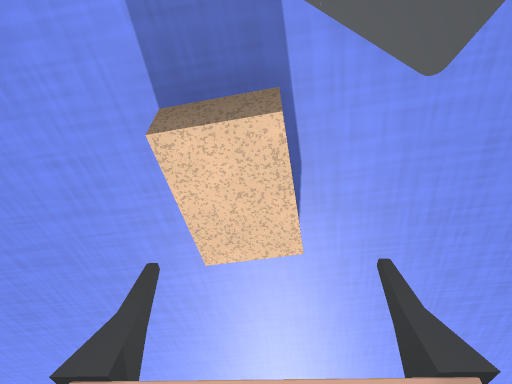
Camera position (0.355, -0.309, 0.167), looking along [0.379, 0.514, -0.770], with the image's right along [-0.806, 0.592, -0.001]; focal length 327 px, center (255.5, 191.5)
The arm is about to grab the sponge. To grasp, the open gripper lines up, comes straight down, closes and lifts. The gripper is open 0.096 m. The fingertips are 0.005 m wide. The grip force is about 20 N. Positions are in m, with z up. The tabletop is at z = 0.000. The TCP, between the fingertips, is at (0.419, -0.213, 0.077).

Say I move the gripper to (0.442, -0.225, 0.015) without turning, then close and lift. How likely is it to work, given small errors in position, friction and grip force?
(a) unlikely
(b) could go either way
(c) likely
c
